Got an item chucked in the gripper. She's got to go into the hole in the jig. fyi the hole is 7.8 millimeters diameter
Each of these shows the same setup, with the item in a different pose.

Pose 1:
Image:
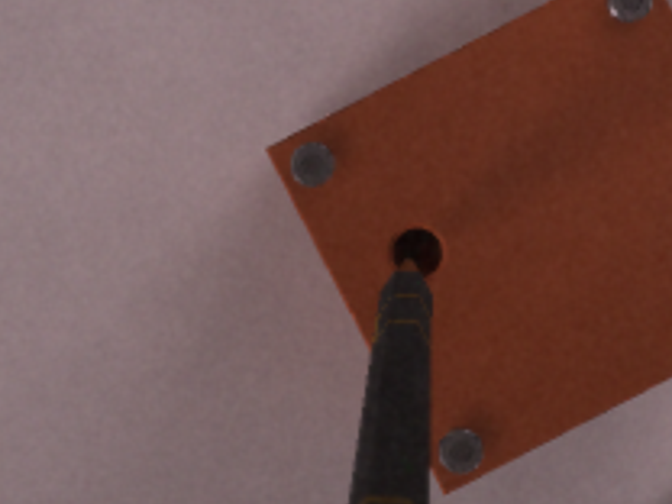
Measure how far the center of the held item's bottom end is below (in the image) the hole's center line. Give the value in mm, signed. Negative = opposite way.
0.6

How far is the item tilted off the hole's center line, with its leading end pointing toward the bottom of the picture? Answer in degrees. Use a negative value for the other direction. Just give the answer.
-8

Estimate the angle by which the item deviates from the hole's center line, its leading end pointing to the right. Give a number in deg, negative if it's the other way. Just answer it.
3
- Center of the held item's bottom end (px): (408, 259)
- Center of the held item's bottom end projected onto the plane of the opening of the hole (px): (408, 257)

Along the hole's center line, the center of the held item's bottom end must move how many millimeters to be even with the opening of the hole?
Can't tell exactly from nearly end-on: roughly 0 to 9 mm. A side view would help.

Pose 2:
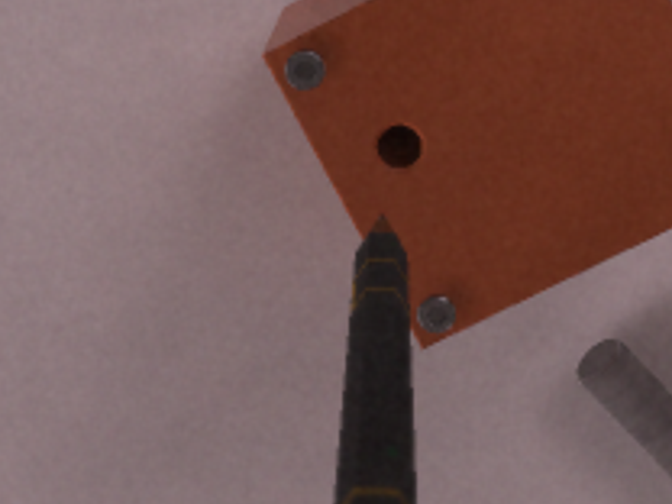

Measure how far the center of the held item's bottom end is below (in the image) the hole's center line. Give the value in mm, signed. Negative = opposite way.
3.6

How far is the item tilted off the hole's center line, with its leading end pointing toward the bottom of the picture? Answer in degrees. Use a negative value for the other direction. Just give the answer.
0

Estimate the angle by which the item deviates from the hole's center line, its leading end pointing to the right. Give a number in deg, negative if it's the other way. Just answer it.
1
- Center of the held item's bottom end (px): (382, 216)
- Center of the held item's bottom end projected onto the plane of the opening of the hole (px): (380, 168)

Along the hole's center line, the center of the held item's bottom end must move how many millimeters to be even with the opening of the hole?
Can't tell exactly from nearly end-on: roughly 12 to 35 mm. A side view would help.

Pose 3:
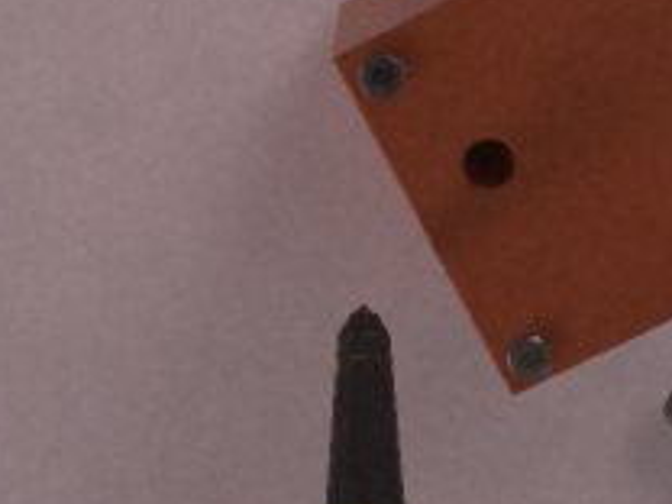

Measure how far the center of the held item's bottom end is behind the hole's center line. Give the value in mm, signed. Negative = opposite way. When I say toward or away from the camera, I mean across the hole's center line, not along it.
18.9

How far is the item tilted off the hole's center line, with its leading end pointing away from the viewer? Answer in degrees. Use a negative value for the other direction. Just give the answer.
8

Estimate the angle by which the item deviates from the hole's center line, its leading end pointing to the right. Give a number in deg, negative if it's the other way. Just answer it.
-1
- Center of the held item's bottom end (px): (363, 305)
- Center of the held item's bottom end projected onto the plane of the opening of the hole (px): (363, 305)
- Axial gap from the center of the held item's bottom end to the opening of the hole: 0.2 mm

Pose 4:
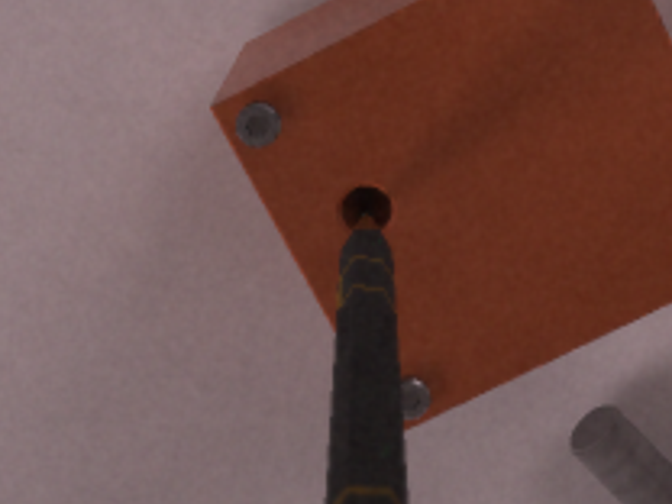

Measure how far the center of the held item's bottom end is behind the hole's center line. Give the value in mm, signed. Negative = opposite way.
0.0

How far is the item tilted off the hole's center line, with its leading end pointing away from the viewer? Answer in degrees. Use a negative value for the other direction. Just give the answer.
0

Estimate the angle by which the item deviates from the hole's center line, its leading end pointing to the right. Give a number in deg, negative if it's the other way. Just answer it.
0
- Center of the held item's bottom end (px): (366, 213)
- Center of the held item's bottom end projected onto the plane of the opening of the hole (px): (366, 211)
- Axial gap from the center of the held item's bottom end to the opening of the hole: 0.9 mm

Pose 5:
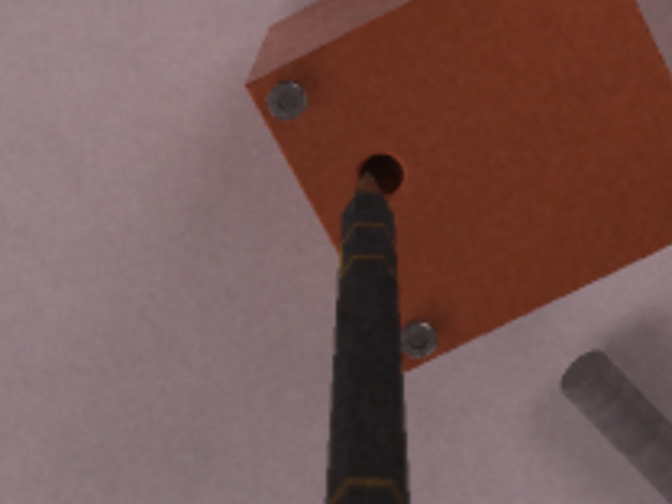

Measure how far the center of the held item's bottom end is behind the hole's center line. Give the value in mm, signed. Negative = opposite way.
-9.5

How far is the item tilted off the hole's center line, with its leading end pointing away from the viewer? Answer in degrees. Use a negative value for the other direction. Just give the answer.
-2

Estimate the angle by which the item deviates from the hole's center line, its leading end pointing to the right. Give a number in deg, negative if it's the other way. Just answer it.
0
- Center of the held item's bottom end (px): (368, 172)
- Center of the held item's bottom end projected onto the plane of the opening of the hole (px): (367, 123)
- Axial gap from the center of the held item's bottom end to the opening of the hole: 28.8 mm

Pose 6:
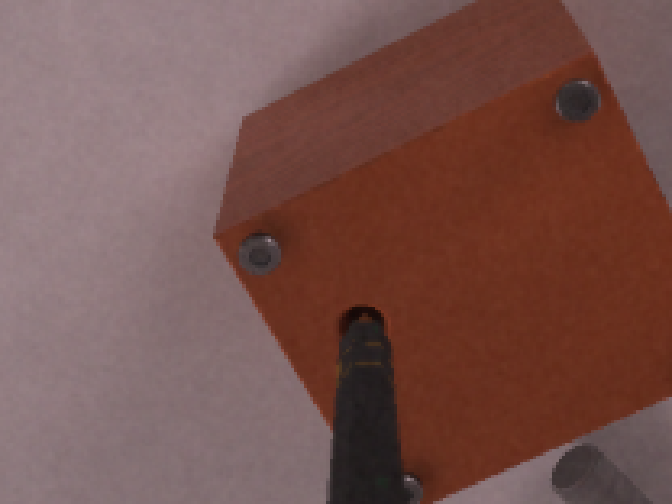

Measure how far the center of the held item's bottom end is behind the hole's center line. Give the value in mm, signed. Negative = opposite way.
-7.1

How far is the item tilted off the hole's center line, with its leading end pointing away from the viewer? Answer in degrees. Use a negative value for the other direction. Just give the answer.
15

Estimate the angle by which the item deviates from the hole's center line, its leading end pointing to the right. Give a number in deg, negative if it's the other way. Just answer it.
0
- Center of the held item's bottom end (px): (365, 315)
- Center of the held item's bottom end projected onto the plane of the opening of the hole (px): (364, 289)
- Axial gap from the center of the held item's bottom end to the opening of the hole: 8.8 mm

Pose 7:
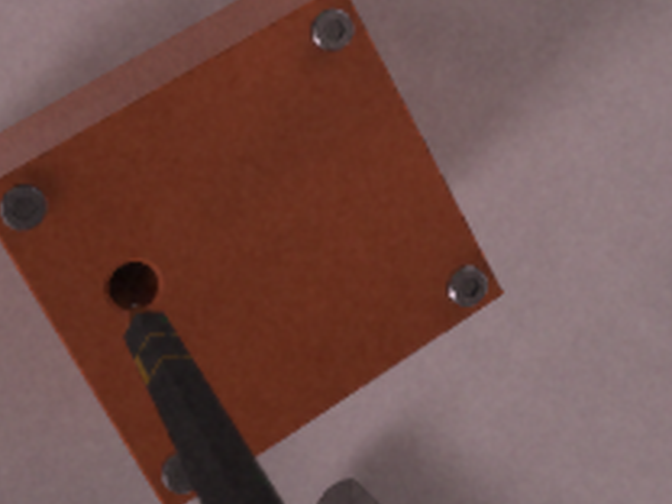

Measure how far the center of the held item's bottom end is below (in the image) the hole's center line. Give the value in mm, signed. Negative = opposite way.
0.7

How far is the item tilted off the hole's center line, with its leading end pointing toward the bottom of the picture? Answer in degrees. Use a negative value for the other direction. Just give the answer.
0

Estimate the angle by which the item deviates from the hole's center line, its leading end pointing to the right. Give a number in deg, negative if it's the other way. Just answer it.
0
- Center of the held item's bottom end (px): (133, 305)
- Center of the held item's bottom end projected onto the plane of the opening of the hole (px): (126, 292)

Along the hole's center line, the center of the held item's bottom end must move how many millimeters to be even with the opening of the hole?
Can't tell exactly from nearly end-on: roughly 0 to 15 mm. A side view would help.
